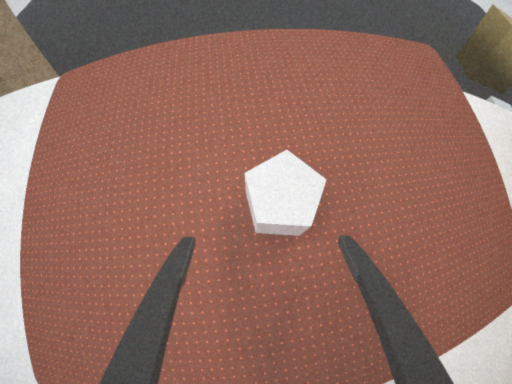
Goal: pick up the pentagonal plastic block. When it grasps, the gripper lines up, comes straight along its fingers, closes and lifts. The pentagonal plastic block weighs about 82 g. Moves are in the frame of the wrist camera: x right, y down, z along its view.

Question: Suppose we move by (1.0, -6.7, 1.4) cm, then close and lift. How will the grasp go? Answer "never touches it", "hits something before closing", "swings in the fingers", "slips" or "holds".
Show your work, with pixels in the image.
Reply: Open fingertips: (215, 134) and (345, 137)
Their height above the table: 6.1 cm
Way in: clear.
Between the pads: nothing. They close 2.4 cm to the side of it.
Answer: never touches it

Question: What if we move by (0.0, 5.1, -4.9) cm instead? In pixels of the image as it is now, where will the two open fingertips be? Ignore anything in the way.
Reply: (179, 359) and (359, 353)

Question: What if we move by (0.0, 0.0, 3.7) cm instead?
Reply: (206, 230) and (322, 230)

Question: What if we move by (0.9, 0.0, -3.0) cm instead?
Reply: (197, 252) and (371, 248)

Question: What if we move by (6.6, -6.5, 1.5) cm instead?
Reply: (299, 138) and (409, 145)

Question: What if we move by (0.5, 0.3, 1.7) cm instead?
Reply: (209, 240) and (337, 238)

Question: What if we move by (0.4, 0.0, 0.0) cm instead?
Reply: (200, 240) and (343, 238)

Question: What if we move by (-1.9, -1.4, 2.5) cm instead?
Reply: (177, 213) and (302, 214)

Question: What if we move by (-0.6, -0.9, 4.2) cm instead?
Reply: (201, 217) and (314, 217)
